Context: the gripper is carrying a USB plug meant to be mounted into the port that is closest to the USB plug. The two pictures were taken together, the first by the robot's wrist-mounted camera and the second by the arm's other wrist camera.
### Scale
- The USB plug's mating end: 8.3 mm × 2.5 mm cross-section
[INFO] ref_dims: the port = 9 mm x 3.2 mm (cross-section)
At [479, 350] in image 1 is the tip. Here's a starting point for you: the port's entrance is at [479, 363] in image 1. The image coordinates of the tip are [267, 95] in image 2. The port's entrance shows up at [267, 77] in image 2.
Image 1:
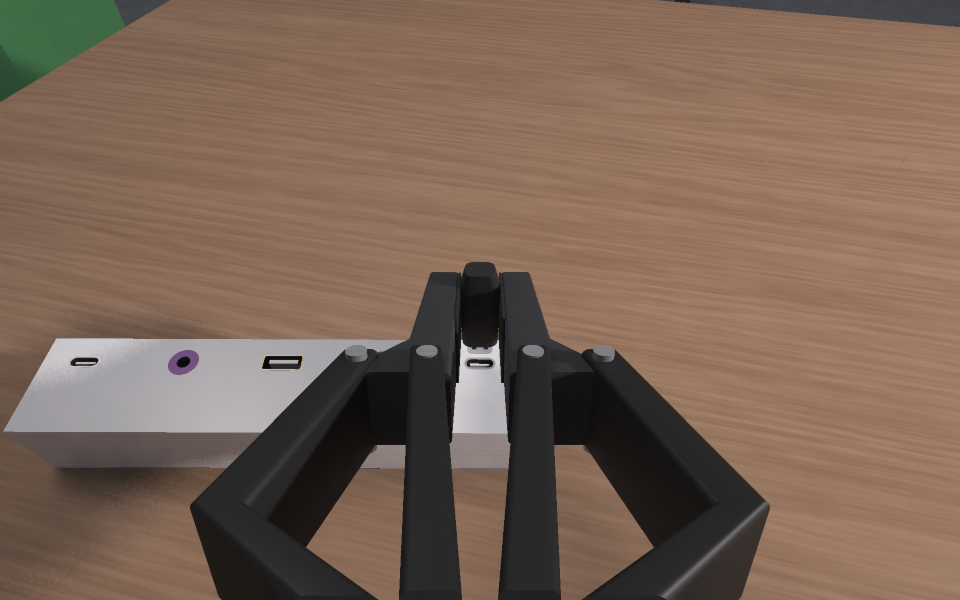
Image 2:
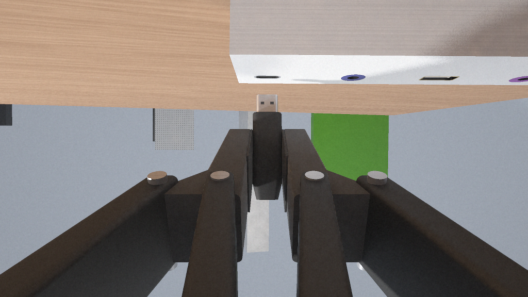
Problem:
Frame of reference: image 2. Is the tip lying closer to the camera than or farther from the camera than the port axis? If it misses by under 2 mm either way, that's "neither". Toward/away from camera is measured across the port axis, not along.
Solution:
neither
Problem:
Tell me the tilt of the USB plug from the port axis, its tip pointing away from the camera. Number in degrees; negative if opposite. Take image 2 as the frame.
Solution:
+0.2
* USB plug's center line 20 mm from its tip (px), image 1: [479, 313]
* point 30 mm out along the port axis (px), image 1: [480, 308]
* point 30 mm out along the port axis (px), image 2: [266, 154]
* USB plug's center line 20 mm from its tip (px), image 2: [267, 147]
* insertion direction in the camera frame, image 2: [0.01, -1.00, 0.05]
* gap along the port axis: 6.9 mm
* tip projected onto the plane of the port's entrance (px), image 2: [267, 77]
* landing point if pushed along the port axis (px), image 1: [479, 362]
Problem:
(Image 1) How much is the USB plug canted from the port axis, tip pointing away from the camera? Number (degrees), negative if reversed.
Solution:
+0.2
